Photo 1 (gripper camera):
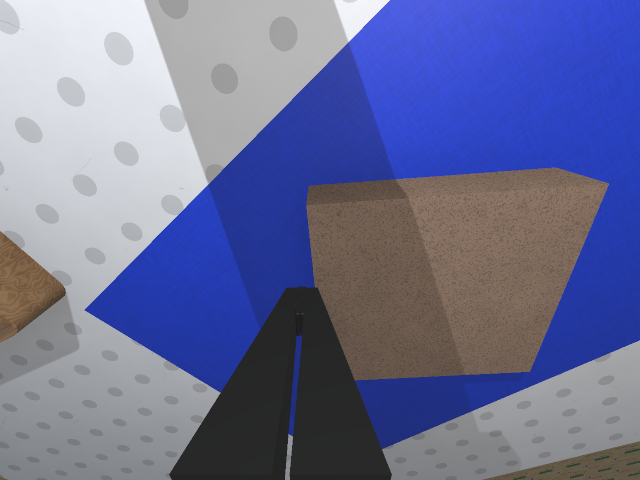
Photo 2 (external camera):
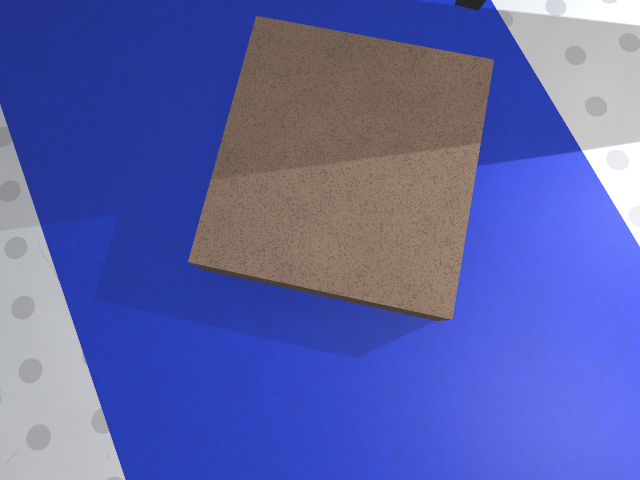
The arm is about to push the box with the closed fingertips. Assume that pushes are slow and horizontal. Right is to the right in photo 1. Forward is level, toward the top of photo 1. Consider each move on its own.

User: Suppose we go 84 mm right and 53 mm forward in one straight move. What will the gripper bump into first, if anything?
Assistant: Nothing

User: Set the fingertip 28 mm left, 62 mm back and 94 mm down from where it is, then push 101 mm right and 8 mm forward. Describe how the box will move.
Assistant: It slides along with almost no turn.

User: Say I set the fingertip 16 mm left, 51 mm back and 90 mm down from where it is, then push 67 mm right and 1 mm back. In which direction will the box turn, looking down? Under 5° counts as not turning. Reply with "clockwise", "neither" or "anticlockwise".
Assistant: neither
